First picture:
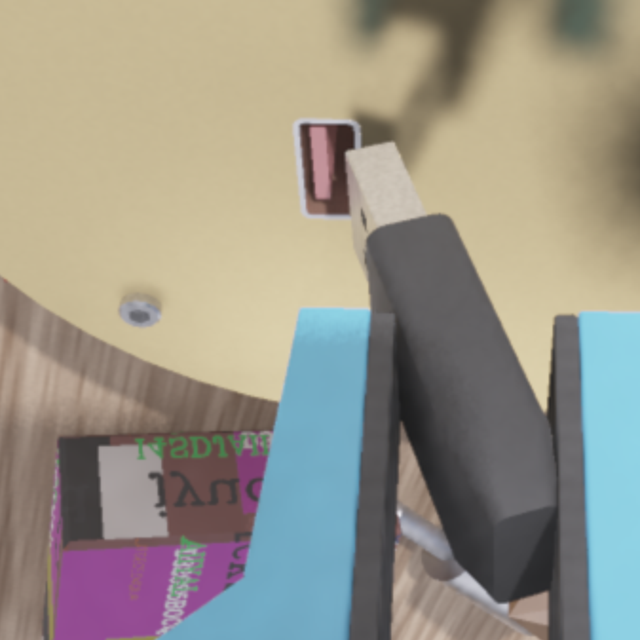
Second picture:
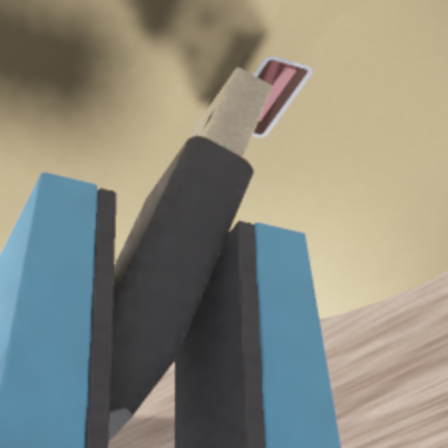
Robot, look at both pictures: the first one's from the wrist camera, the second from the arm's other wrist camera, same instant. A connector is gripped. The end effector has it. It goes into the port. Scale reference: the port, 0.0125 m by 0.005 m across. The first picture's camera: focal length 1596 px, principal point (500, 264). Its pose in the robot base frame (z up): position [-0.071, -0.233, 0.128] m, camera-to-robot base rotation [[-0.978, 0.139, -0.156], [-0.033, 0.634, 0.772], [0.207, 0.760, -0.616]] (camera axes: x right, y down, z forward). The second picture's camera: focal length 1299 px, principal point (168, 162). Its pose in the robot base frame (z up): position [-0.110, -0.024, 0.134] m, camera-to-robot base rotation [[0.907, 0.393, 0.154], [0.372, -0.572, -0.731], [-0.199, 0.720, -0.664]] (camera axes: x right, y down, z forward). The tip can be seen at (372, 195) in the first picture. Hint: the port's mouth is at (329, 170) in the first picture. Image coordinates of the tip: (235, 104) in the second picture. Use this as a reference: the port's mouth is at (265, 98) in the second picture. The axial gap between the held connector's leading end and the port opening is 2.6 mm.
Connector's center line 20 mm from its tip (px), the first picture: (438, 348)
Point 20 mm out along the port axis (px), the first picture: (313, 345)
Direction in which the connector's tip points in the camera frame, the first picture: [-0.33, -0.66, 0.67]
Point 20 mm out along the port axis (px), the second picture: (273, 242)
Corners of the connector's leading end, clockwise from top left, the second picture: (238, 64), (274, 85), (232, 141), (198, 122)
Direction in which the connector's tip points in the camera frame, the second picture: [0.35, -0.73, 0.59]
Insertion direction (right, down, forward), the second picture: [0.01, -0.79, 0.62]
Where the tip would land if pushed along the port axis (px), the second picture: (234, 87)
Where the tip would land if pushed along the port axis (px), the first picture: (374, 174)
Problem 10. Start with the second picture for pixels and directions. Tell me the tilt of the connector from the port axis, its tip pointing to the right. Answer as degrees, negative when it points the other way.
20
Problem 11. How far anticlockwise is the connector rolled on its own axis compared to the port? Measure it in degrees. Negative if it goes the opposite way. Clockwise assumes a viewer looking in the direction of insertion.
1
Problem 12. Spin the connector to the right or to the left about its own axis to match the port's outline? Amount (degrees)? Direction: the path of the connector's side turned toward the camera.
1° right
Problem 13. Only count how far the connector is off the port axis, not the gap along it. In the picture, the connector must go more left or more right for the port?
More right
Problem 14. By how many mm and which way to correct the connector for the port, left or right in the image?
3 mm right
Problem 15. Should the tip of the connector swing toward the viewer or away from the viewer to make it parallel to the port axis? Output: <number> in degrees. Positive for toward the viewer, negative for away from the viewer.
3
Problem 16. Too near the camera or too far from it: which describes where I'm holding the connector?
Too near the camera.
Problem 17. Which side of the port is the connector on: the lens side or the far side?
the lens side
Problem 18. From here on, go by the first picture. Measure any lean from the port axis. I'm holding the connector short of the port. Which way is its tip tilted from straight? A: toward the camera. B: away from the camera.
B
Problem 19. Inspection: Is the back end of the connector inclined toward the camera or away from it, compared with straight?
The back end is inclined 9° toward the camera.
